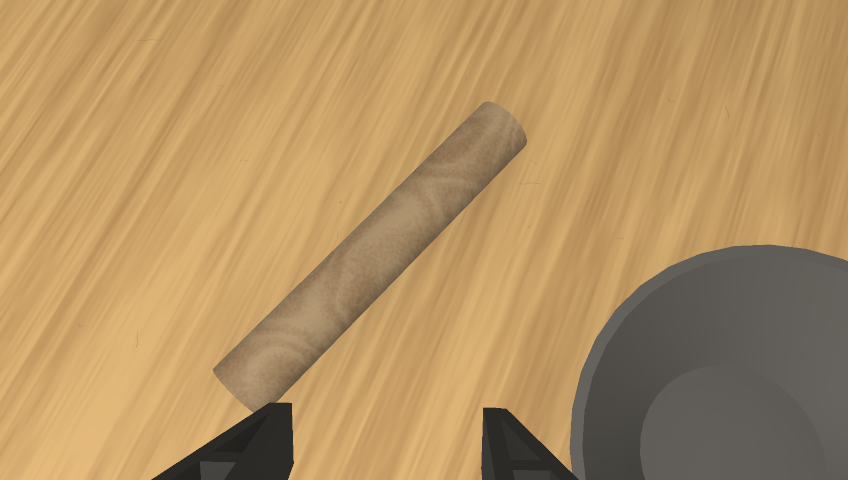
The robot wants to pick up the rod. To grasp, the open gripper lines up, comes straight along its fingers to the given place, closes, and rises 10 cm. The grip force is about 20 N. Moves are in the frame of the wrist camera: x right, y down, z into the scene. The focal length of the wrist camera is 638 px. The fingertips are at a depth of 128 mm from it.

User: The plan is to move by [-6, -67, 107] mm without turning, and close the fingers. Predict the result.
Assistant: A finger hits the rod on the way in.

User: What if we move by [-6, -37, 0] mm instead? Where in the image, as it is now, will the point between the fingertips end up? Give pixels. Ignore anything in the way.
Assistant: [358, 249]

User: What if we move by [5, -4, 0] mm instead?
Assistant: [413, 416]

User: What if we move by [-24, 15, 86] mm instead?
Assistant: [331, 401]
